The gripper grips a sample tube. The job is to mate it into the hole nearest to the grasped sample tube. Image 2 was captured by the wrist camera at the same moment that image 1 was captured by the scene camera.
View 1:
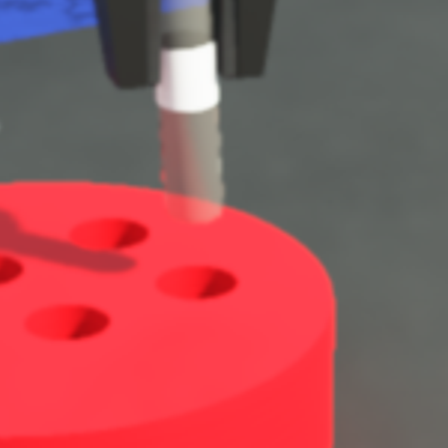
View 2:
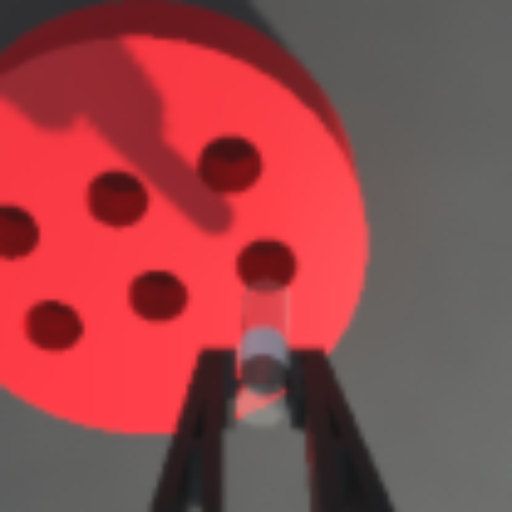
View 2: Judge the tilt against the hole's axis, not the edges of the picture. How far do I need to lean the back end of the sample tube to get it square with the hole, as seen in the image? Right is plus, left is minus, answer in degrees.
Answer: 2°
